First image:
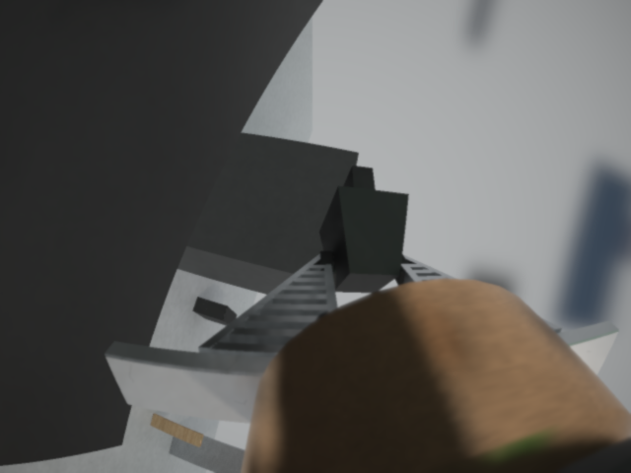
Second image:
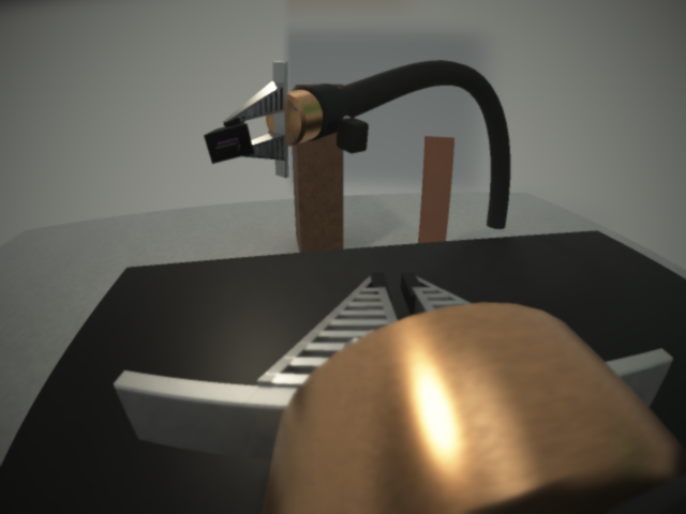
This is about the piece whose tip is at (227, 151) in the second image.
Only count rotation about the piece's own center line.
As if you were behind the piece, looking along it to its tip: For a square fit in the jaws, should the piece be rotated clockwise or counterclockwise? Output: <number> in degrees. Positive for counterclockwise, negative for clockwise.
9
